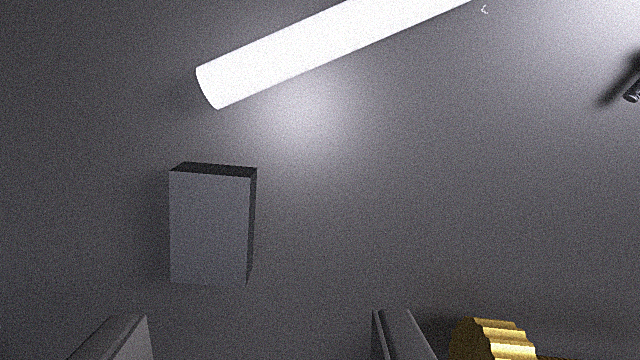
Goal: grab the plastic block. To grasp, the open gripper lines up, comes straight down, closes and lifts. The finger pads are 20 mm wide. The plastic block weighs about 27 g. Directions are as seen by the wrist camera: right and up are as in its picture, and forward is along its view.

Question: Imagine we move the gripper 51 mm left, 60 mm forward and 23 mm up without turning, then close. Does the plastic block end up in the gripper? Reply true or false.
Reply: false

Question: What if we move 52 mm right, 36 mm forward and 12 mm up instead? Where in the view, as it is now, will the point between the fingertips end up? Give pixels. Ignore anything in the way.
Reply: (408, 269)

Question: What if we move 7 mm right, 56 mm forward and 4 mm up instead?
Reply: (296, 275)
